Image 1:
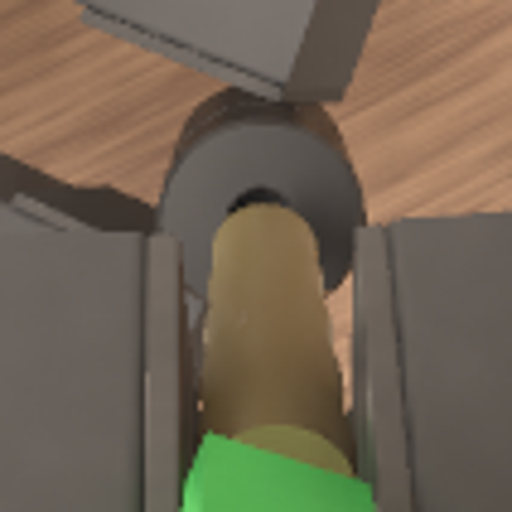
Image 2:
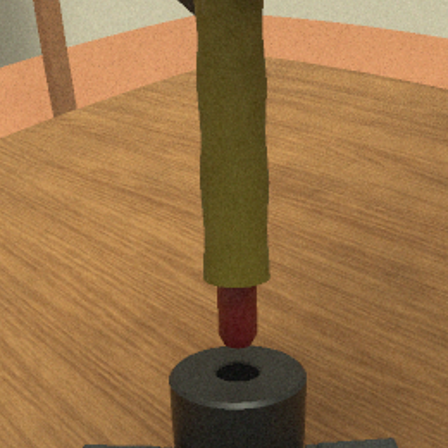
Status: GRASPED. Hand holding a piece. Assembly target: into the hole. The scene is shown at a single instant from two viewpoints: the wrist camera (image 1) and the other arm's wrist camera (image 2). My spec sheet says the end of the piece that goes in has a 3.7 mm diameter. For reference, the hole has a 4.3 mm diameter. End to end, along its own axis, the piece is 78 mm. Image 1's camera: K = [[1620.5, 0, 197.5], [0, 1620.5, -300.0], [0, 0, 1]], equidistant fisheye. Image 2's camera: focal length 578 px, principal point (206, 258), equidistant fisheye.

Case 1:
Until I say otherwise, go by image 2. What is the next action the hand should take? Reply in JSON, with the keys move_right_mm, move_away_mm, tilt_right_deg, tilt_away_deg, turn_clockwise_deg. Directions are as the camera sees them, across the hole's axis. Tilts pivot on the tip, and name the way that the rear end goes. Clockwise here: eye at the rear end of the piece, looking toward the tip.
{"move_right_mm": -0.1, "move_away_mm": -0.1, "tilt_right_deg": 0, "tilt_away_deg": 0, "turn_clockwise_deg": 0}
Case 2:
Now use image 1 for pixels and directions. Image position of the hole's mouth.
(261, 221)
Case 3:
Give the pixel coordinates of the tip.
(263, 232)
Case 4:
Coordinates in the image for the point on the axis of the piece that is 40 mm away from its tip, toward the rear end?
(273, 441)
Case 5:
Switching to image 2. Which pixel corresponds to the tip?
(237, 343)
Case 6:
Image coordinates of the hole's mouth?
(237, 371)
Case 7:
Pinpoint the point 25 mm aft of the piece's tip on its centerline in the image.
(231, 75)
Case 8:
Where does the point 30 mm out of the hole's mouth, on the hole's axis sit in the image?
(228, 52)
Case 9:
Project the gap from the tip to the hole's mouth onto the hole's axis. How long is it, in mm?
3.0 mm
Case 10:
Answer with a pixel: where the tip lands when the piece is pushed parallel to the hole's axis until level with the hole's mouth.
(238, 370)
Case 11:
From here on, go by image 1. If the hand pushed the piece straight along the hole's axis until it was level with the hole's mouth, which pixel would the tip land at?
(263, 223)
